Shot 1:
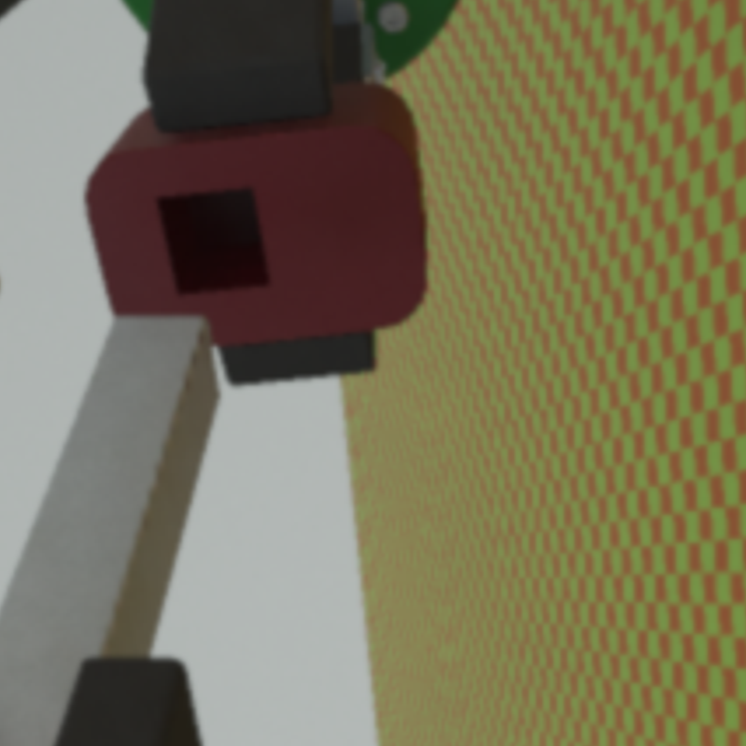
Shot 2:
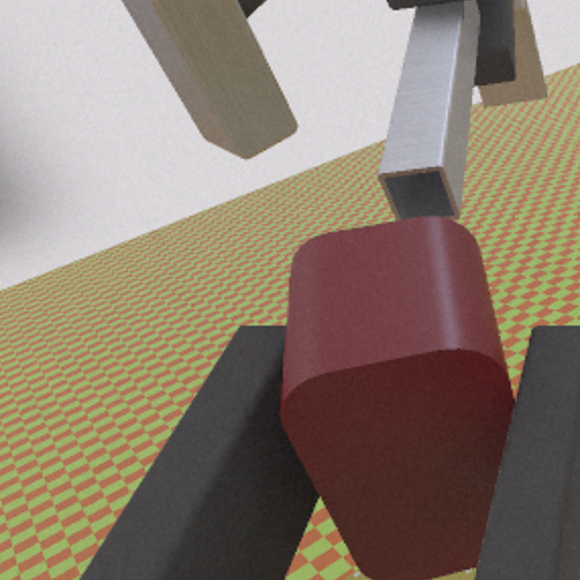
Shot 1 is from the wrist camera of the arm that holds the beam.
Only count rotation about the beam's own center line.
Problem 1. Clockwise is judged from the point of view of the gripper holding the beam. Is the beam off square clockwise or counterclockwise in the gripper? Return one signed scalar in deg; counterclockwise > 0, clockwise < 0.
0
